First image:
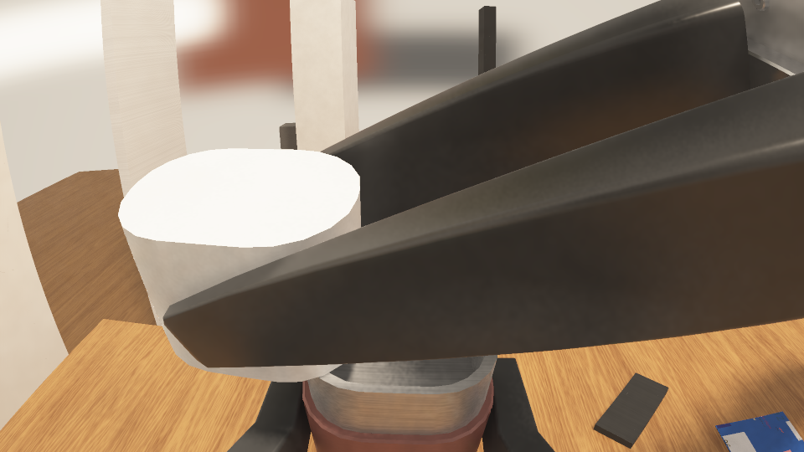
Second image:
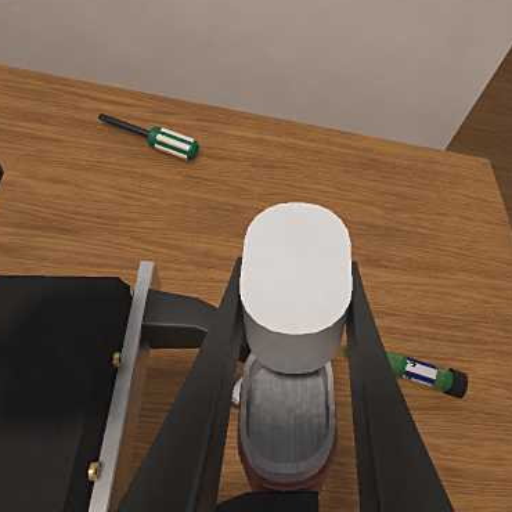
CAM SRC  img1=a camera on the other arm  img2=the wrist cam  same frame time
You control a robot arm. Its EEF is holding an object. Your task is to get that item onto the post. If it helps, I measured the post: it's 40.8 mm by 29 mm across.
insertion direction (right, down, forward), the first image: [-0.03, 0.82, 0.57]
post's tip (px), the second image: [287, 399]
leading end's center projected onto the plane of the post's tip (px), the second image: [295, 309]
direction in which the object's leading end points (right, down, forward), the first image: [-0.03, 0.82, 0.57]
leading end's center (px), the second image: [295, 309]
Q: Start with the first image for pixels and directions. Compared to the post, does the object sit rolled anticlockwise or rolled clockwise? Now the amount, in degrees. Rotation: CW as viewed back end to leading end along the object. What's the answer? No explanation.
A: clockwise, 2°
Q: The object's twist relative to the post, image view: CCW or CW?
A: CW
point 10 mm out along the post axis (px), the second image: [287, 389]
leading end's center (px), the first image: [263, 319]
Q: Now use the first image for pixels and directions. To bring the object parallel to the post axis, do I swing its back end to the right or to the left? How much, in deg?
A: 0°
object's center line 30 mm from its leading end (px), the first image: [237, 201]
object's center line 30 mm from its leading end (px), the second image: [296, 266]
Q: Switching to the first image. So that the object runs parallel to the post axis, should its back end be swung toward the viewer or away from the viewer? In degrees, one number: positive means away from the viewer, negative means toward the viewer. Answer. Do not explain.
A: 0
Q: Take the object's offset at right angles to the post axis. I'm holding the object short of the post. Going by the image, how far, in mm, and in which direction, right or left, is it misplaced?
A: 28 mm, left
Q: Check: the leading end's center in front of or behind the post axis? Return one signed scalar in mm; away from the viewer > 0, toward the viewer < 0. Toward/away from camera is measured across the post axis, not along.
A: 9
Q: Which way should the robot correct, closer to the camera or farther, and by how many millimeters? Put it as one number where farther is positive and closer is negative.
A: -9 mm
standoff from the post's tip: 0 mm
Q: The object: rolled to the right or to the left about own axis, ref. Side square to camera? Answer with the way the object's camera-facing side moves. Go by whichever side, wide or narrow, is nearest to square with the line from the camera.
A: left
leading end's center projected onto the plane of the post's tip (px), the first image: [263, 319]
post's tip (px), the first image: [400, 335]
